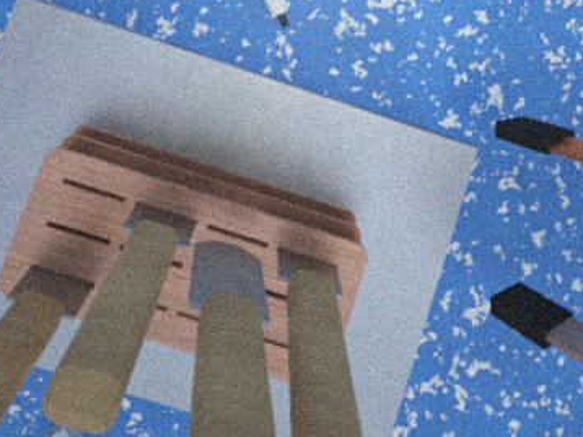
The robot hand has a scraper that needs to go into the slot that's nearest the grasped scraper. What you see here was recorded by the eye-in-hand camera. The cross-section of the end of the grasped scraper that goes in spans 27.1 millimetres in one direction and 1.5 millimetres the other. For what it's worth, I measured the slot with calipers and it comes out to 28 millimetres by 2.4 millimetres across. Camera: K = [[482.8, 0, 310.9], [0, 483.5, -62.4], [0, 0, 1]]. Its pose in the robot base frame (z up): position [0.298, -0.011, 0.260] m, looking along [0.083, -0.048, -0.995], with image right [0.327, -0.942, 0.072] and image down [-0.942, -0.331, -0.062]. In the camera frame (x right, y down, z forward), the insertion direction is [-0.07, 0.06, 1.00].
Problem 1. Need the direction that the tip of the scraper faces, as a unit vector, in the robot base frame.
[-0.12, 0.07, -0.99]
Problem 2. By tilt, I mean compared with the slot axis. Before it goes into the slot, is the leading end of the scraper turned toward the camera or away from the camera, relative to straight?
away
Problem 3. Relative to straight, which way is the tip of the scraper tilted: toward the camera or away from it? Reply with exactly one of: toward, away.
away
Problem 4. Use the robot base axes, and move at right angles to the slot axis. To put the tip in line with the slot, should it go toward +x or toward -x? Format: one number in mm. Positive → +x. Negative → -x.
-1.7
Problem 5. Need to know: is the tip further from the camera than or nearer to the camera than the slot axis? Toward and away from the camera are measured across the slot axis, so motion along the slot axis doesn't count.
Nearer
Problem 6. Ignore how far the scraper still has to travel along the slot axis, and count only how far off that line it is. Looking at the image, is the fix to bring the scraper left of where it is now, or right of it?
The fix is to bring it right.
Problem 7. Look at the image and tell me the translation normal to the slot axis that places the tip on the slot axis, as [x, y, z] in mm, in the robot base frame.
[-1.7, -3.8, 0.0]
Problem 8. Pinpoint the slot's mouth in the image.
(237, 236)
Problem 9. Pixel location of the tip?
(228, 243)
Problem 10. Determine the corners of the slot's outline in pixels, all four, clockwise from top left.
(207, 223), (268, 243), (266, 248), (206, 229)
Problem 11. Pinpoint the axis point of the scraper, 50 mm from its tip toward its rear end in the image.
(229, 317)
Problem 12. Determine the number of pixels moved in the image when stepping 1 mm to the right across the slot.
2.3
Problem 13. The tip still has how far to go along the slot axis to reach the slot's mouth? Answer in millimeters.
10.9 mm
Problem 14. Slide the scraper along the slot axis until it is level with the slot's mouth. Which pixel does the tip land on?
(230, 229)
